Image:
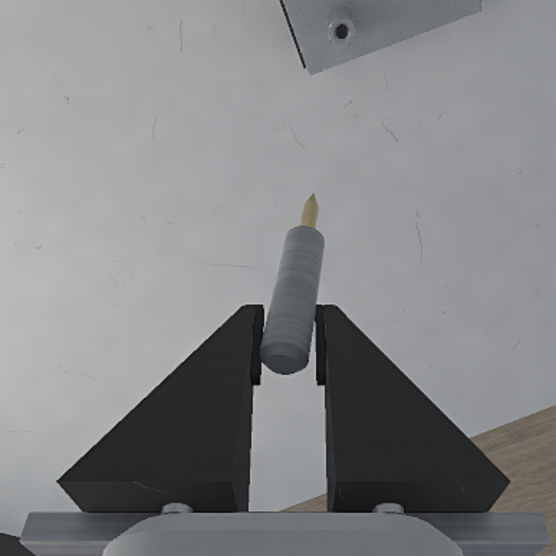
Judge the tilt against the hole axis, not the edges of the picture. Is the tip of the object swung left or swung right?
It's swung right.

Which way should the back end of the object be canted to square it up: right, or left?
It should be canted right.

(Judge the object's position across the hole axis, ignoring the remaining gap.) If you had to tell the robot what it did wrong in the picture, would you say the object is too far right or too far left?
I'd say it's too far left.

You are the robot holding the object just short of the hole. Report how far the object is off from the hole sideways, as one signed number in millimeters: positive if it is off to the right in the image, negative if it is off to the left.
-15 mm

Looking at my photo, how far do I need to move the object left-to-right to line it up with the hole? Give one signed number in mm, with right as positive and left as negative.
+15 mm

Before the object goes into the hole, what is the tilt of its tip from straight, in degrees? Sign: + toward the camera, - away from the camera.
-2°

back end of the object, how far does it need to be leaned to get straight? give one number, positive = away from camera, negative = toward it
+2°

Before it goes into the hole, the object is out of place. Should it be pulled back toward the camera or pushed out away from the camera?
Pulled back

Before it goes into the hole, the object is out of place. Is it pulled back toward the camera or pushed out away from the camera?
Pushed out

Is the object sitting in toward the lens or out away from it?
out
